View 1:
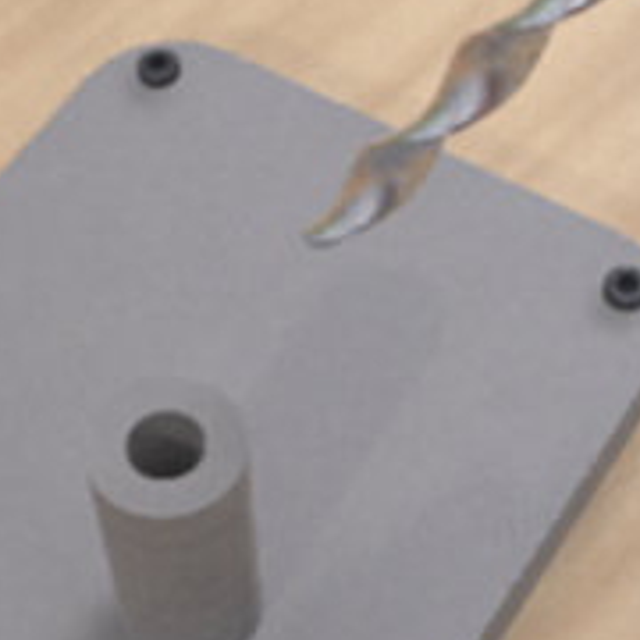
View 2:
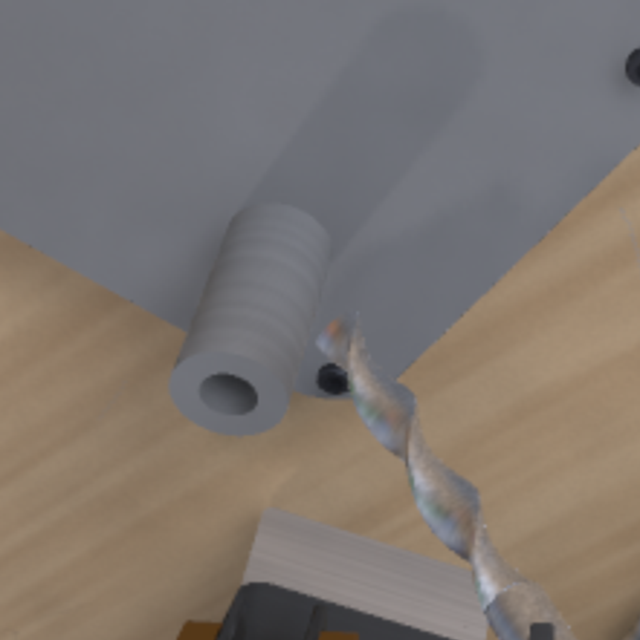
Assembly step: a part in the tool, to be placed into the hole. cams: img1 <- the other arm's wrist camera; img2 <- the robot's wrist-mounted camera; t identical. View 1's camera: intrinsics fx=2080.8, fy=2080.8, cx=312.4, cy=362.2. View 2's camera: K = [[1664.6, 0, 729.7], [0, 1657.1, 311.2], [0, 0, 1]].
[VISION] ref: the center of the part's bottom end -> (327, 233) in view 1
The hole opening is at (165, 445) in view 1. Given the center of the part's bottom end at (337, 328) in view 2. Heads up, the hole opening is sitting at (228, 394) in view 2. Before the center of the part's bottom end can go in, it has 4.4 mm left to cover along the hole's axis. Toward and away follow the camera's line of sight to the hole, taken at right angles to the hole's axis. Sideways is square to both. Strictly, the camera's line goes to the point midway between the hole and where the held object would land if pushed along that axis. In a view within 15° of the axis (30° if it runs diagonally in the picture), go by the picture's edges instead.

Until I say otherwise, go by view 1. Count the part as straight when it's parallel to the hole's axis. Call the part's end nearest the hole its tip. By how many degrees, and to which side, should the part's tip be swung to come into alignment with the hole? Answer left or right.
33 degrees, right

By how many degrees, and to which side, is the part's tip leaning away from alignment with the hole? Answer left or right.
33 degrees, left
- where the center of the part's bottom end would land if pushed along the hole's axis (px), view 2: (346, 296)
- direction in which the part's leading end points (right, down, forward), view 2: [-0.53, -0.60, 0.59]

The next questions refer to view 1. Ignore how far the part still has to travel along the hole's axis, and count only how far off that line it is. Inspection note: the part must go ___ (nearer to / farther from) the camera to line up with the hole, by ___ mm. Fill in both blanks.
Nearer to, 13.2 mm

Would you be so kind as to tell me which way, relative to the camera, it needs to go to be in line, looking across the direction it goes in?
Toward the camera
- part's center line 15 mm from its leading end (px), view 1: (448, 108)
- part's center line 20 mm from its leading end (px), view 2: (434, 478)
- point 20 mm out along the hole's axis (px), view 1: (135, 269)
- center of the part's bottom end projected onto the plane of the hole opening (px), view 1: (328, 270)

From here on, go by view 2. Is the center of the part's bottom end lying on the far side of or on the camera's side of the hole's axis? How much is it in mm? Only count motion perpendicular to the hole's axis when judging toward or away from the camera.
16.5 mm to the camera's side

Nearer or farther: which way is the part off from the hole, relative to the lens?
Nearer
